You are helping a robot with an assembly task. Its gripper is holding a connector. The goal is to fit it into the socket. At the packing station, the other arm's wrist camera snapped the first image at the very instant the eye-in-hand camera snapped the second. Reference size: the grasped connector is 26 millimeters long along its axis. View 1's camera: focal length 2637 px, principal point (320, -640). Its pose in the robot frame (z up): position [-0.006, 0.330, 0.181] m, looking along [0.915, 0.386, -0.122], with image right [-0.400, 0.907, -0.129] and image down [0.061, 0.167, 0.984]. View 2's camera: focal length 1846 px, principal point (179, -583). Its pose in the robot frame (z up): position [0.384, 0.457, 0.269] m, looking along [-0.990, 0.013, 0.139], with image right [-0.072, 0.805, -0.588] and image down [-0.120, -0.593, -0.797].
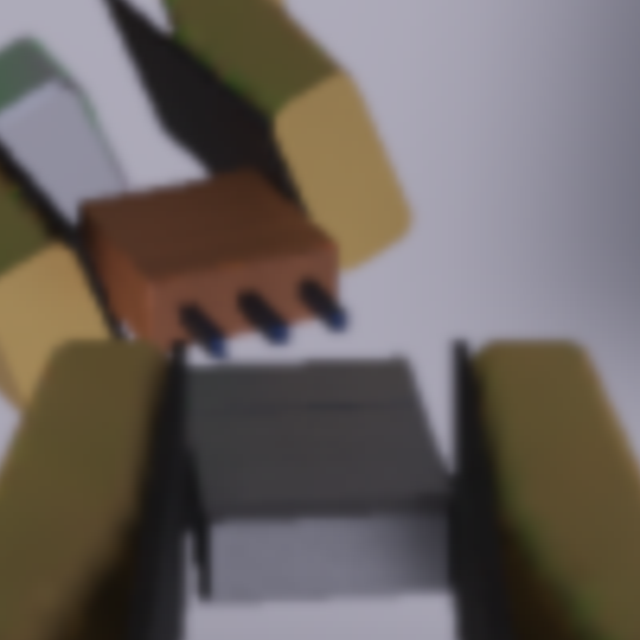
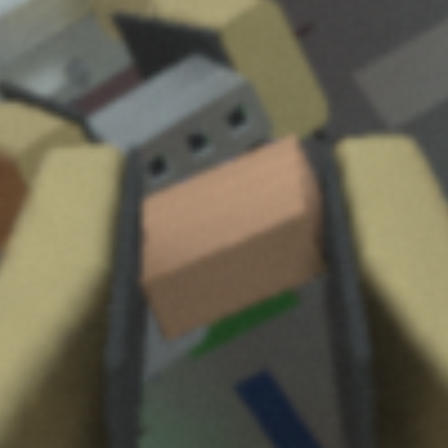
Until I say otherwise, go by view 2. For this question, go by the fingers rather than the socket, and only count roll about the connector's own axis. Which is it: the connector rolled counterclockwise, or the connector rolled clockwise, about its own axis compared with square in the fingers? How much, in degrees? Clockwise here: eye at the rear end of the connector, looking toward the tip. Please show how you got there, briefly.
Across its tip, its midline runs from (178, 188) to (282, 143)
Square in the fingers, that would run from (174, 167) to (287, 164)
So it's rolled about 22° counterclockwise
Answer: Counterclockwise, 22°
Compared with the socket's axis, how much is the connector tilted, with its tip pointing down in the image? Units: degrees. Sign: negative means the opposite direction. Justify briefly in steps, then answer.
Tip at (230, 166)
20 mm back along its center line: (233, 249)
If it were straight, that would be at (286, 205)
The difference has a component of 43.8 px down in the image
At about 11.51 px/mm, that's 43.8 / 11.51 = 3.8 mm
Its rear end leans asin(3.8 / 20) = 11° that way, so its tip points up in the image
Answer: -11
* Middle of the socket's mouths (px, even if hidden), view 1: (296, 405)
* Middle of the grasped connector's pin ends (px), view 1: (280, 335)
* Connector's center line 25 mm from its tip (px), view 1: (169, 220)
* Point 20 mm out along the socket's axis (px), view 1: (274, 306)
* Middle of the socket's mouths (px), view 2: (198, 143)
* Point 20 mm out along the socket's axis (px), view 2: (247, 177)
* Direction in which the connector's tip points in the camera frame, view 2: [0.01, 0.02, 1.00]
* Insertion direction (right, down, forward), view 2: [-0.23, 0.20, 0.95]
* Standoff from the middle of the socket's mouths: 13.6 mm
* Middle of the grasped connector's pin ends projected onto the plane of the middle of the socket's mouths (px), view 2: (198, 143)
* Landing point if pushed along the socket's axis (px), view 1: (296, 405)
